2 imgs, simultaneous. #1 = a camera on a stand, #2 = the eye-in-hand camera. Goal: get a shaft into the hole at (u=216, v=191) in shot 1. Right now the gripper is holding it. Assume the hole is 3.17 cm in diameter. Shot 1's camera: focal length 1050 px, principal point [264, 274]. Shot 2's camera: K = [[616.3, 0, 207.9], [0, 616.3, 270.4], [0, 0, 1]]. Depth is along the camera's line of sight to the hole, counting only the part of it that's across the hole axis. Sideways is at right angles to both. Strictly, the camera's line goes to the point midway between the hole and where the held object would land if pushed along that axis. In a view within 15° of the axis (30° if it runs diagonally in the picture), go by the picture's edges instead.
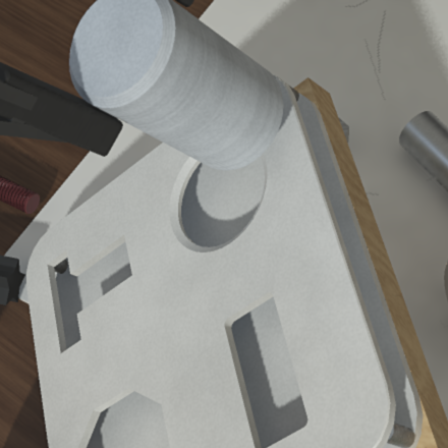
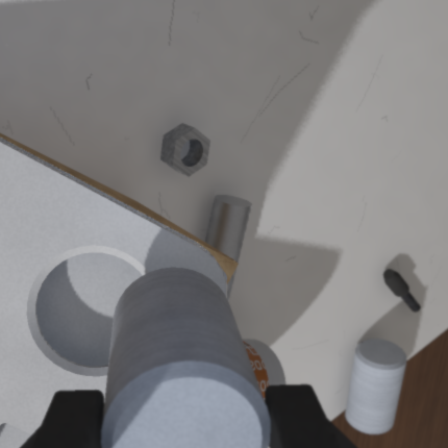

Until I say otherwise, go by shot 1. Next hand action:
Tilt the shaft's rear end 10.6° to the far side, pivoting on its tip. Shift the shaft 20.1 mm toward the bottom of the picture and 2.4 mm to the far side. Then push it straight in.
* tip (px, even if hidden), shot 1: [238, 118]
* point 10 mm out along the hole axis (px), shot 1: [192, 178]
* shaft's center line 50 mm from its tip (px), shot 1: [124, 47]
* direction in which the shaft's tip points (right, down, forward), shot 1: [0.50, 0.20, 0.84]
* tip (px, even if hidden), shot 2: [172, 320]
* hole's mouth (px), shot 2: [95, 312]
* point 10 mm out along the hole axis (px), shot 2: [92, 320]
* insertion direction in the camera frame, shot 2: [-0.10, -0.15, 0.98]
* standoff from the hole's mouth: 8.8 mm
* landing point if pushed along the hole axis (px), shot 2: [171, 313]
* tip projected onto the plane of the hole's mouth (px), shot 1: [258, 131]

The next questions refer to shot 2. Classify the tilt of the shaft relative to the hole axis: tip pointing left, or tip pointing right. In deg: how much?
left, 0.2°
